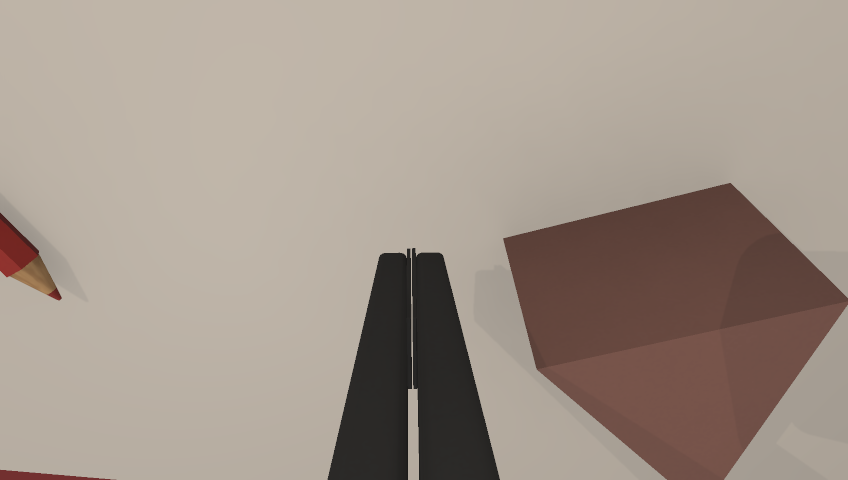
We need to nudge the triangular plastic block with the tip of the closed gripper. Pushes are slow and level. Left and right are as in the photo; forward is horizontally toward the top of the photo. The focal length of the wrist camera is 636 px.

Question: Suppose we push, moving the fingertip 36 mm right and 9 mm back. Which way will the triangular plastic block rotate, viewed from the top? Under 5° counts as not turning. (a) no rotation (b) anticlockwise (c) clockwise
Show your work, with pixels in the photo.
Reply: The push goes from (411, 281) to (602, 317).
In the photo, it goes mostly right.
The center of mass is at (652, 324). Projected to the push's height, it's at (655, 328).
The push's line passes through the center of mass.
Pushing right, through the center of mass, slides it with almost no turn.
Answer: a
